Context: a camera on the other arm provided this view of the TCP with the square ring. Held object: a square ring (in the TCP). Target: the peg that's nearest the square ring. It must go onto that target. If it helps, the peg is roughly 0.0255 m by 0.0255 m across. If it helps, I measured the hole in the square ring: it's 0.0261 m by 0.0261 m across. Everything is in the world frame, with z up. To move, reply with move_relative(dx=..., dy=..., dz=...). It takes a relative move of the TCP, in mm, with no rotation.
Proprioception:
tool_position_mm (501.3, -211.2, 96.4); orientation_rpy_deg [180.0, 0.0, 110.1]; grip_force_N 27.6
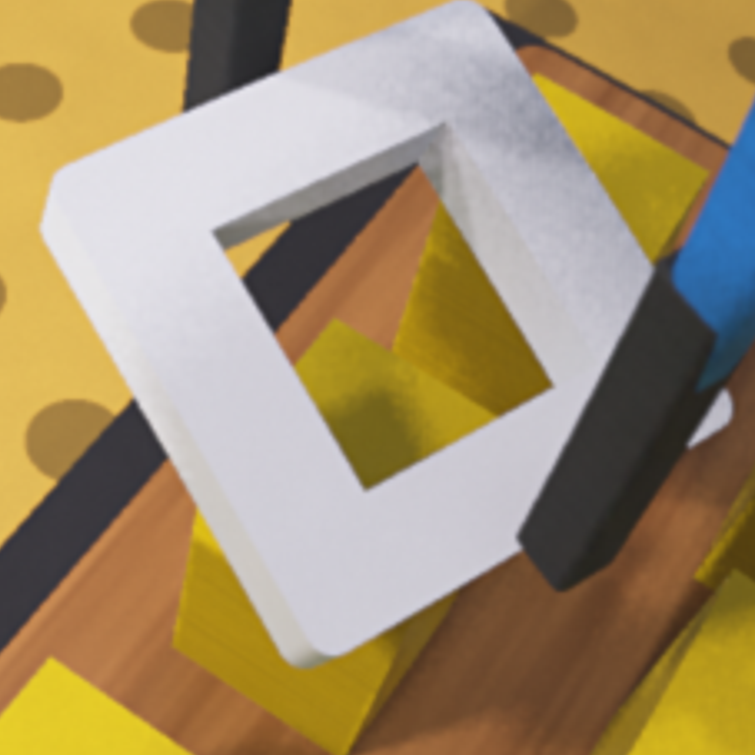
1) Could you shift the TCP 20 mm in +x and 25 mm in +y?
move_relative(dx=20.0, dy=25.0, dz=0.0)

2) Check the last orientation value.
[180.0, 0.0, 110.1]
